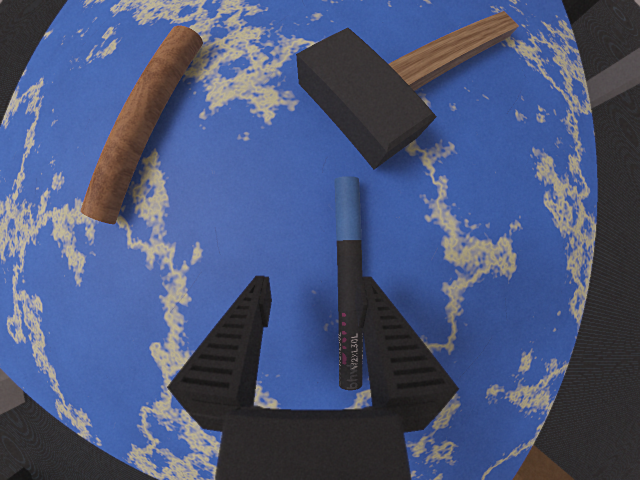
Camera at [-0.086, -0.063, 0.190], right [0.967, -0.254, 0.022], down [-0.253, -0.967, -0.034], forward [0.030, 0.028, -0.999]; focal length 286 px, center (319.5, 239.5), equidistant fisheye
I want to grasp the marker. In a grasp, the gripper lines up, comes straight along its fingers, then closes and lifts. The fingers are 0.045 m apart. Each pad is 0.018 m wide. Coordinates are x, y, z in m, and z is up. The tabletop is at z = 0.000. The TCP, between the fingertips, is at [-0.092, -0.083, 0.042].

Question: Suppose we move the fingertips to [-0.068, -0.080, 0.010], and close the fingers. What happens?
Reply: It's held firmly, and lifts cleanly.

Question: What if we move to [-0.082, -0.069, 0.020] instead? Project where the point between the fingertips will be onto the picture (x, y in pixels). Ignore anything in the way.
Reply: [322, 258]

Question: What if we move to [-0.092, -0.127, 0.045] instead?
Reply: [334, 366]

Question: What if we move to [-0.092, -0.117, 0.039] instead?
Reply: [329, 345]

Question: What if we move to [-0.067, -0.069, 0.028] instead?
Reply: [348, 250]

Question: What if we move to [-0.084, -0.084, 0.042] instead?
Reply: [328, 286]

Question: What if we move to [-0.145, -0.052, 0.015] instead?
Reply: [219, 255]

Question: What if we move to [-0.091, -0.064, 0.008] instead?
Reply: [306, 253]

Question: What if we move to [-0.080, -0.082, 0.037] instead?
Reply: [333, 280]
